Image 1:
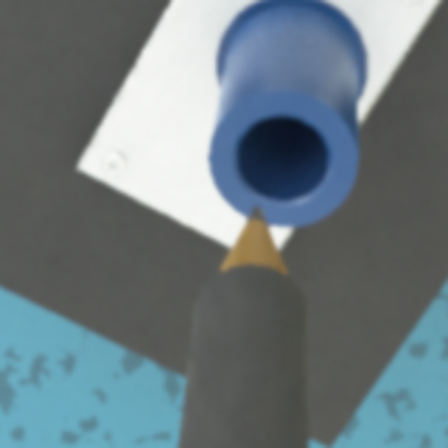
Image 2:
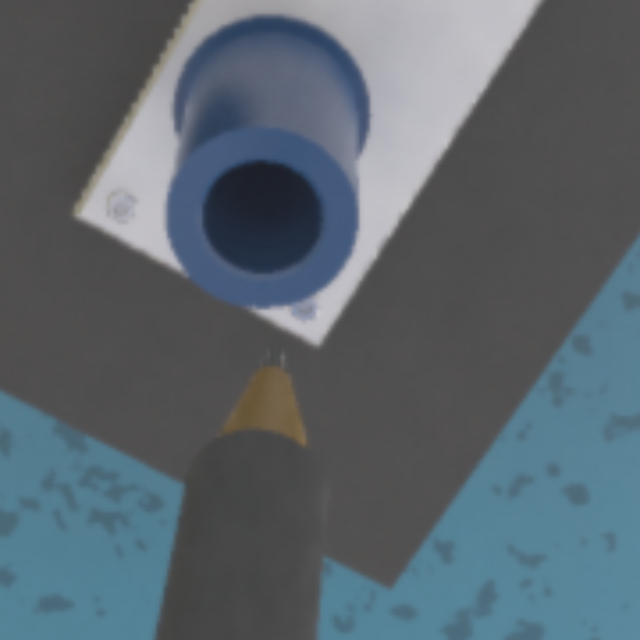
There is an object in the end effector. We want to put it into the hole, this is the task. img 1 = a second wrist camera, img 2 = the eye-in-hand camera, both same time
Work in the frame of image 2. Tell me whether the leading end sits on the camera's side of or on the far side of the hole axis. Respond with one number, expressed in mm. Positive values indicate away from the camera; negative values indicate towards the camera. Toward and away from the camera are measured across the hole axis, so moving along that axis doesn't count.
4.8
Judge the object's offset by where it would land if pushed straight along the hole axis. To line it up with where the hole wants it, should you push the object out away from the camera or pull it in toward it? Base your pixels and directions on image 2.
Pull in
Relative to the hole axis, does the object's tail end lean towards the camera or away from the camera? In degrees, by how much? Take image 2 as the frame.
away, 2 degrees
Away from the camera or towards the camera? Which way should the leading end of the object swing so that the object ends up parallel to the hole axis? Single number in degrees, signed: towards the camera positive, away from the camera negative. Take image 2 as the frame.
-2
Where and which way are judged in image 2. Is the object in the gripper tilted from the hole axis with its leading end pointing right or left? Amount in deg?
right, 2 degrees
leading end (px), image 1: [257, 210]
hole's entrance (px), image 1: [282, 160]
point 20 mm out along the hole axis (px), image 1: [277, 214]
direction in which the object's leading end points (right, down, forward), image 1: [-0.05, -0.41, 0.91]
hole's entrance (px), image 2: [262, 219]
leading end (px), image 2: [275, 351]
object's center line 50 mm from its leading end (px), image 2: [243, 586]
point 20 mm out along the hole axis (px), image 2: [256, 281]
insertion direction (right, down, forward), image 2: [-0.02, -0.45, 0.90]
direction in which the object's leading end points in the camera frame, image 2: [0.01, -0.47, 0.88]
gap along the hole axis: 28.9 mm
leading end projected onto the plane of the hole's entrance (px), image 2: [281, 256]
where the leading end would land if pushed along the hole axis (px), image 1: [267, 132]
